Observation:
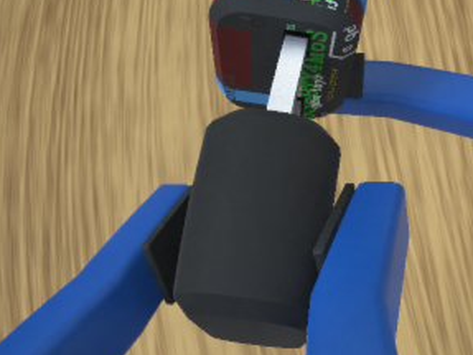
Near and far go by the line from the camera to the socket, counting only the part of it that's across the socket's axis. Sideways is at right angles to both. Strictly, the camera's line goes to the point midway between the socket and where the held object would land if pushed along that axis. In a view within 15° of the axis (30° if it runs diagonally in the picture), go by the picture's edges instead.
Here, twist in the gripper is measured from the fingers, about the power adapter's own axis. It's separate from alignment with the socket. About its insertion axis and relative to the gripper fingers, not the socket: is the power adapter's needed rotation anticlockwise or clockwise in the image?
anticlockwise

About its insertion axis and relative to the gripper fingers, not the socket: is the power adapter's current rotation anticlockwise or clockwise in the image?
clockwise
